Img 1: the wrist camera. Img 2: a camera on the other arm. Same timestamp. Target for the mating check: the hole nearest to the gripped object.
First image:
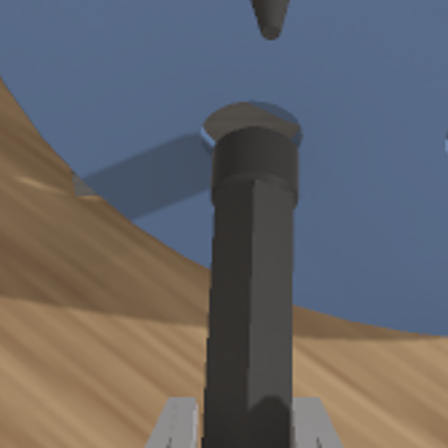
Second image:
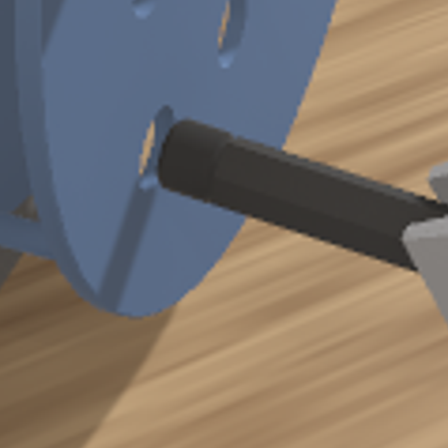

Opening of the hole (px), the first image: (251, 136)
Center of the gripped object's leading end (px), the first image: (255, 148)
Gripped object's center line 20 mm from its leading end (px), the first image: (251, 283)
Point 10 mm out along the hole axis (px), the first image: (251, 197)
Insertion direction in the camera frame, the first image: [0.00, -0.79, 0.61]
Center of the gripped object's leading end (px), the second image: (169, 151)
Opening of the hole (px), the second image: (157, 149)
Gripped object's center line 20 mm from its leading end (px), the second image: (297, 193)
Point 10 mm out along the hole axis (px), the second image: (222, 165)
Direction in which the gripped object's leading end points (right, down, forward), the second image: [-0.93, -0.31, 0.20]
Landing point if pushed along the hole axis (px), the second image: (159, 149)
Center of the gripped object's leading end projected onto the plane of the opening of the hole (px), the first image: (255, 139)
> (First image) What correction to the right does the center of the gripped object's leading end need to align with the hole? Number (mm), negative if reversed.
-1
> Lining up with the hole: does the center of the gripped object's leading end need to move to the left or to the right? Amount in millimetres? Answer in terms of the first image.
1 mm left
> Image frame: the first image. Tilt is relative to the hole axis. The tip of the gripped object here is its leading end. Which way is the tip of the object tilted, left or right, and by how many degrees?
Right, 2 degrees
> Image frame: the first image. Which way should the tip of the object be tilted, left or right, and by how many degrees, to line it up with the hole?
Left, 2 degrees
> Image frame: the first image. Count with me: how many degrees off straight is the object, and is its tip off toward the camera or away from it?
4 degrees, toward the camera.
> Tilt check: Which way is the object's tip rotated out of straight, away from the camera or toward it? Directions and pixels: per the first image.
The tip is rotated 4° toward the camera.
